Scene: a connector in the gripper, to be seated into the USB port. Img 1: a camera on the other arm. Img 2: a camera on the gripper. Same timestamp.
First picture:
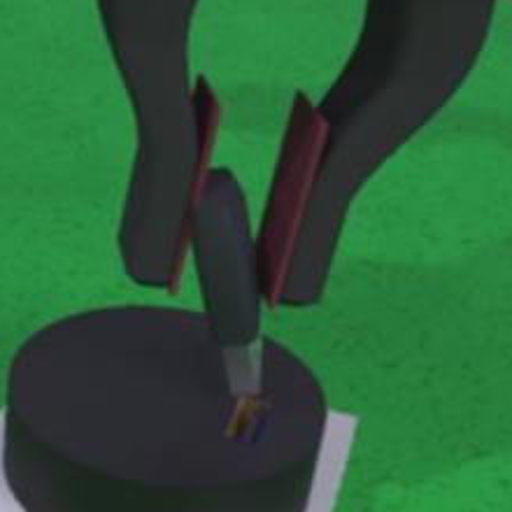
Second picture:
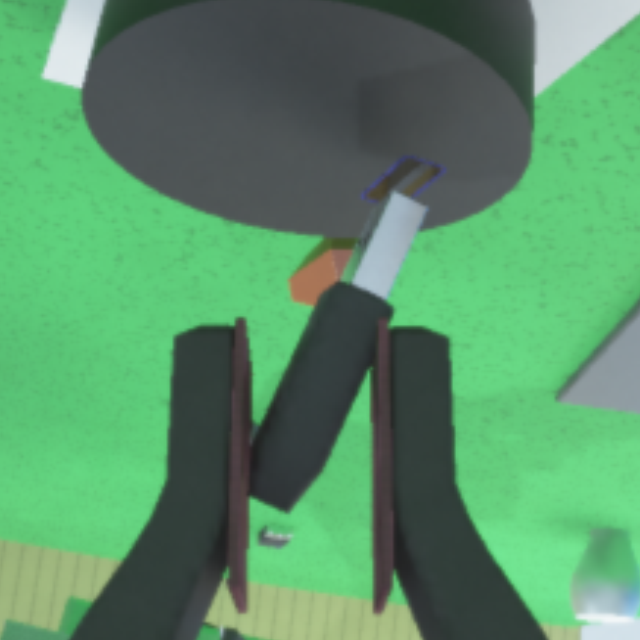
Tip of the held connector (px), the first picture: (246, 368)
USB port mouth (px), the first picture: (248, 418)
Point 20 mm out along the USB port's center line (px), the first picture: (267, 312)
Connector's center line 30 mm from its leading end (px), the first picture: (220, 228)
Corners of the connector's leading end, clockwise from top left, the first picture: (234, 342), (261, 340), (259, 395), (231, 396)
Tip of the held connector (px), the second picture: (399, 207)
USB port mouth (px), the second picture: (402, 183)
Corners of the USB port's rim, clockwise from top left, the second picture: (362, 196), (407, 156), (444, 168), (397, 207)
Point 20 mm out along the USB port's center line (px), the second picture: (387, 332)
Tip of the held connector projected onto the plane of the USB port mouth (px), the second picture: (403, 161)
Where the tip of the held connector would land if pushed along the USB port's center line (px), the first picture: (241, 399)

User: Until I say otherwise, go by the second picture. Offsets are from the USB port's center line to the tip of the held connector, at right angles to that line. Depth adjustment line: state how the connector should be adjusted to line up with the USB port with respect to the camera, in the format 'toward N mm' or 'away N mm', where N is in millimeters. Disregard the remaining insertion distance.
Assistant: away 5.3 mm

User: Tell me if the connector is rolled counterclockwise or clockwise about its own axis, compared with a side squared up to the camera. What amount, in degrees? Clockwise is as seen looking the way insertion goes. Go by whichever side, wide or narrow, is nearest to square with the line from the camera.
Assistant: Clockwise, 7°

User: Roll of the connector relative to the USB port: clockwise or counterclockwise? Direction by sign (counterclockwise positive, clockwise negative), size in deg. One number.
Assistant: 11

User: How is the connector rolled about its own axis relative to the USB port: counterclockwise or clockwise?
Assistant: Counterclockwise

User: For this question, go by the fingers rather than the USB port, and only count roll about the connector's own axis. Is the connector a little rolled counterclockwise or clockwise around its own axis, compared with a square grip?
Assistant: Clockwise

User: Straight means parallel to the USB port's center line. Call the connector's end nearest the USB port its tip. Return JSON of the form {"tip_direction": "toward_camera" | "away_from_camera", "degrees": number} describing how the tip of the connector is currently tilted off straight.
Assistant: {"tip_direction": "toward_camera", "degrees": 11}

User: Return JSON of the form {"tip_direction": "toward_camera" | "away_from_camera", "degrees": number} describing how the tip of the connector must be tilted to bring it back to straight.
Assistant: {"tip_direction": "away_from_camera", "degrees": 11}

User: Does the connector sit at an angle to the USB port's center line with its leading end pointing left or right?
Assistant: Right

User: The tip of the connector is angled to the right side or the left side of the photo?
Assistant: It is angled to the right side.

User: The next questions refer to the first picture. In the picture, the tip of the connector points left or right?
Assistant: right

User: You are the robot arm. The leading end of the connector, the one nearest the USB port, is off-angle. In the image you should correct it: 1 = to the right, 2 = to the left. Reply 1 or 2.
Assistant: 2
